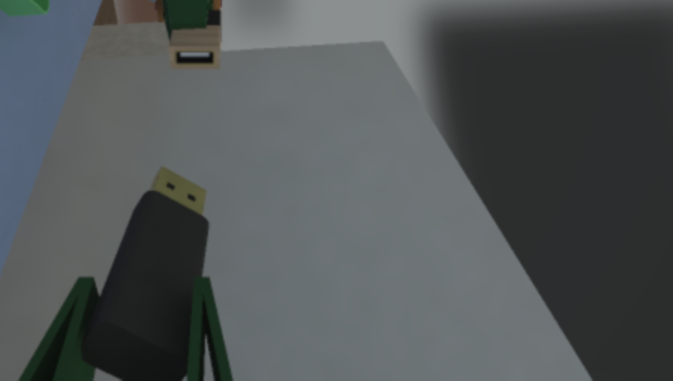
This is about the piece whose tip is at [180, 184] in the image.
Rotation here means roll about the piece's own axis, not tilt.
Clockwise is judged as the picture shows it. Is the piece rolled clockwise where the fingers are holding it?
Yes
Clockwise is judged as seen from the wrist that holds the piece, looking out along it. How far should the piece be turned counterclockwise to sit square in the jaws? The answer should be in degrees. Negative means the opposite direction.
30.8
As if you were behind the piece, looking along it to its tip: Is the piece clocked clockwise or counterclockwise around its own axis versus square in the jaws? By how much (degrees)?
Clockwise, 30.8°
